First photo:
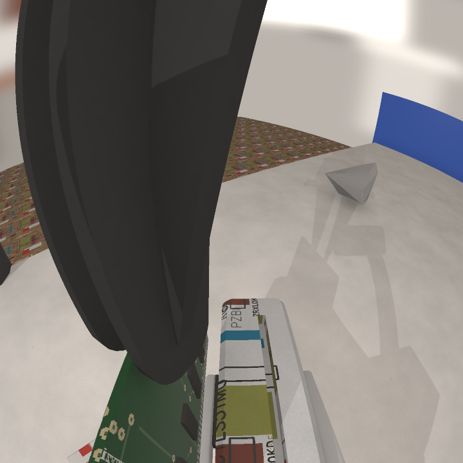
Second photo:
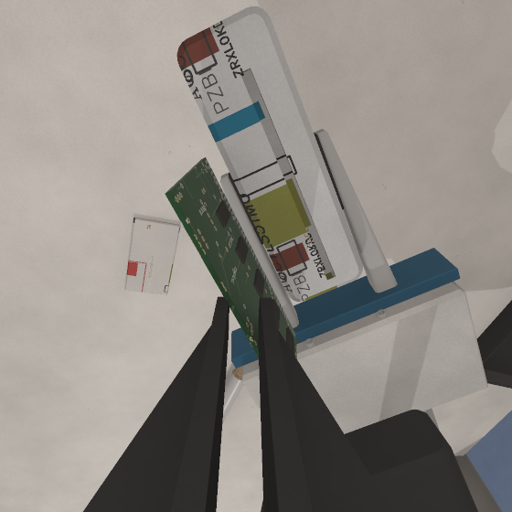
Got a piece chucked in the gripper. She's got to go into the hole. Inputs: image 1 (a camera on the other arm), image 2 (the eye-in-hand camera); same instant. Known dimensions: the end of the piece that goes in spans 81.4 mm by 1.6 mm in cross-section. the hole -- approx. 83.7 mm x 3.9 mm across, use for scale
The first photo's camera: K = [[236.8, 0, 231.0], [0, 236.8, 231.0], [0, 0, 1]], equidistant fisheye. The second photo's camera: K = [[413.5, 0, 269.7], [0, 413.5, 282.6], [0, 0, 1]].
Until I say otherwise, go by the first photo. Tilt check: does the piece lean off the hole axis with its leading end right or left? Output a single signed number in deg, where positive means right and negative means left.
5
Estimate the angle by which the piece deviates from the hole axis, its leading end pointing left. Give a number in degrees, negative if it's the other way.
-5
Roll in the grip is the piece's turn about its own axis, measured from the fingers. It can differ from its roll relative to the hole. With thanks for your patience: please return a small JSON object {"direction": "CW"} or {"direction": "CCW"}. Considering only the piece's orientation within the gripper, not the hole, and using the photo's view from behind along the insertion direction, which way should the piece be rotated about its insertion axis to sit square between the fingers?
{"direction": "CW"}
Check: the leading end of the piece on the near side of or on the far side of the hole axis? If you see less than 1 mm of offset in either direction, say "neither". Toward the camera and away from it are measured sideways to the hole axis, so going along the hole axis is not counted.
near side
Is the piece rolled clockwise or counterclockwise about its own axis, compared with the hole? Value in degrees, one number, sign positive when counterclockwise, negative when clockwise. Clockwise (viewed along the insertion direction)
1
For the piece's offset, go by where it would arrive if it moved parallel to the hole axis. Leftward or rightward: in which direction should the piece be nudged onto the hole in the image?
Rightward
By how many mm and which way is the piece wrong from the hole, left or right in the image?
23.4 mm left
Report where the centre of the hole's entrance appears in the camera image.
(271, 387)
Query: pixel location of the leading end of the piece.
(199, 429)
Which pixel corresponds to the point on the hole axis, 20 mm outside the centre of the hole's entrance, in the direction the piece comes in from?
(279, 355)
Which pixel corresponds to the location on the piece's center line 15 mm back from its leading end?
(188, 410)
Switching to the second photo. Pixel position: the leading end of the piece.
(253, 255)
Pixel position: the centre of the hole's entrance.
(293, 185)
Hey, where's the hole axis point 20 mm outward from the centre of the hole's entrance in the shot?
(299, 197)
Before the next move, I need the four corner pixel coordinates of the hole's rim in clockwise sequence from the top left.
(239, 73), (250, 67), (336, 276), (327, 280)
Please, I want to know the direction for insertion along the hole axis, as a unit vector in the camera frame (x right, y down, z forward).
[-0.05, -0.41, 0.91]
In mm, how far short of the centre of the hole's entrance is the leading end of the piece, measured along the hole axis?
3.0 mm
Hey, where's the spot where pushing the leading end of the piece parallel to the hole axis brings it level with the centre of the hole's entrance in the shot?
(253, 252)
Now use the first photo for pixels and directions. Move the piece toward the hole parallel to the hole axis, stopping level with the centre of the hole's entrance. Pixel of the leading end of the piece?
(200, 432)
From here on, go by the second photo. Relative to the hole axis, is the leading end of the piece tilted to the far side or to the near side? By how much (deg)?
1° to the near side
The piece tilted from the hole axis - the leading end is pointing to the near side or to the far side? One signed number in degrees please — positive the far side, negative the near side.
-1
